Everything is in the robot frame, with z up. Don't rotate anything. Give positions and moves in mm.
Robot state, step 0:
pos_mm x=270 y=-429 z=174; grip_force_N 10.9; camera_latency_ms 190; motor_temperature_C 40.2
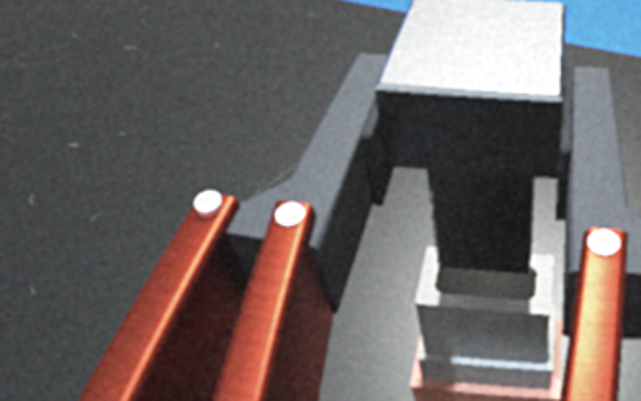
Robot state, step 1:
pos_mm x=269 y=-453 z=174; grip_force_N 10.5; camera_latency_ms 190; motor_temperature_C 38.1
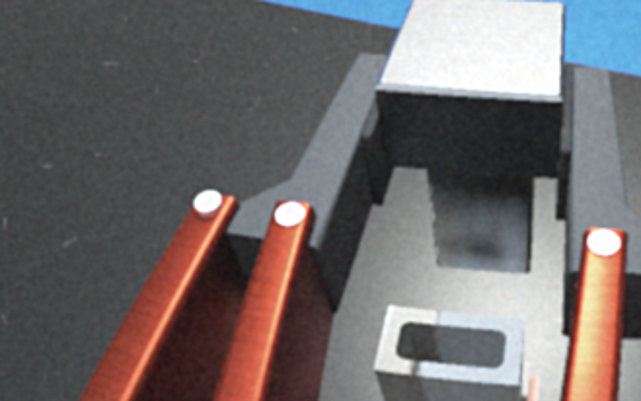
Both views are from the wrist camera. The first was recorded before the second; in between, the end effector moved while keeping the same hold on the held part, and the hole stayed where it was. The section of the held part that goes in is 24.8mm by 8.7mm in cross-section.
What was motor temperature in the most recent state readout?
38.1 C

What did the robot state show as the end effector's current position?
x=269 y=-453 z=174

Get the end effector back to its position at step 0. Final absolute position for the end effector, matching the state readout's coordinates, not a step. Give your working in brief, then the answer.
Now at x=269 y=-453 z=174
Move by x=1 y=24 z=0
x: 269 + 1 = 270
y: -453 + 24 = -429
z: 174 + 0 = 174
Answer: x=270 y=-429 z=174
